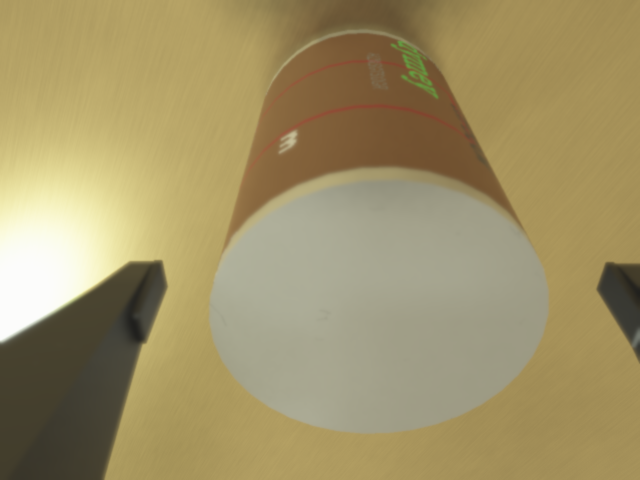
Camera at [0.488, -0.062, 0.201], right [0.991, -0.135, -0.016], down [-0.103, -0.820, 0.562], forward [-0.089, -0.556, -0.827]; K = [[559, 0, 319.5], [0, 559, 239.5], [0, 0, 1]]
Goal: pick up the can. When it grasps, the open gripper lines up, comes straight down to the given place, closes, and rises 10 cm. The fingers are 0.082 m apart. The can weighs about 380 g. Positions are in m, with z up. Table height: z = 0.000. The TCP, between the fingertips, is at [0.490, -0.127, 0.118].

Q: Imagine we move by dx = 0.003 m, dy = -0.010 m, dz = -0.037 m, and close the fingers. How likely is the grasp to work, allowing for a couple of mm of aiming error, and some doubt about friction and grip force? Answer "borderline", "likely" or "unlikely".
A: borderline

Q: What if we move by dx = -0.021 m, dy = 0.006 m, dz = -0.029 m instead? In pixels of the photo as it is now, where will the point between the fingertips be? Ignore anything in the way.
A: [277, 185]
